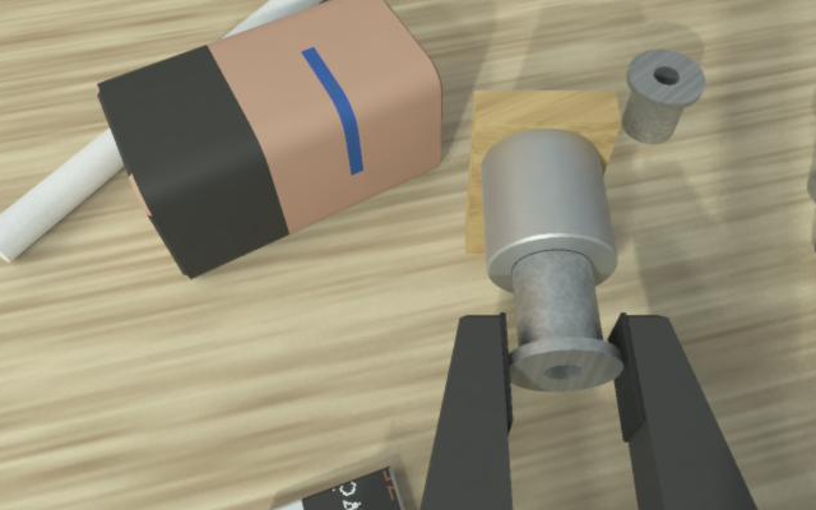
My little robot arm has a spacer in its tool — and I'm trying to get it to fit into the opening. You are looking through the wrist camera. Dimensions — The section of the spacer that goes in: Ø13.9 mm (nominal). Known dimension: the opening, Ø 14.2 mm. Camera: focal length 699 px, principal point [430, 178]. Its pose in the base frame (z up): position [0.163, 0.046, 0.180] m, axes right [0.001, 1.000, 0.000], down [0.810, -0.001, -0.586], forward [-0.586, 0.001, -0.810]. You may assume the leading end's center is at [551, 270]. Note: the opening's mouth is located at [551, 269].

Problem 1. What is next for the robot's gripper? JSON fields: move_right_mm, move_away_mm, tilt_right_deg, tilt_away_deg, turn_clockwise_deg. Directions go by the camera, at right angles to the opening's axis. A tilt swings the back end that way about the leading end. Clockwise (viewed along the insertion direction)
{"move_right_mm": 0.0, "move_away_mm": 0.1, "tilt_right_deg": 0, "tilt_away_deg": 0, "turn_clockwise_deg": 0}
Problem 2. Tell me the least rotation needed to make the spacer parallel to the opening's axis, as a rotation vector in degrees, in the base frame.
[0, 0, 0]
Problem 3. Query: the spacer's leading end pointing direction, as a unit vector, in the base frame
[-1.00, 0.00, 0.00]
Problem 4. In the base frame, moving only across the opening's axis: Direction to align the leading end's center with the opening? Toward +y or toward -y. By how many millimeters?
0 mm
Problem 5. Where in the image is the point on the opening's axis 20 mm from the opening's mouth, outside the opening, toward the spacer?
[564, 380]
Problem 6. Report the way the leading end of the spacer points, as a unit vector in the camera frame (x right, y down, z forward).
[0.00, -0.81, 0.59]
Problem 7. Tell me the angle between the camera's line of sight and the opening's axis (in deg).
62
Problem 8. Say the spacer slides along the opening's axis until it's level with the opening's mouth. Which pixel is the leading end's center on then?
[551, 269]
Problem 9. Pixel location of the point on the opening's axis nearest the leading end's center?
[551, 270]
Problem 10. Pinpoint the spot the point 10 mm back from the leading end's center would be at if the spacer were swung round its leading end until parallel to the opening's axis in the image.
[557, 322]
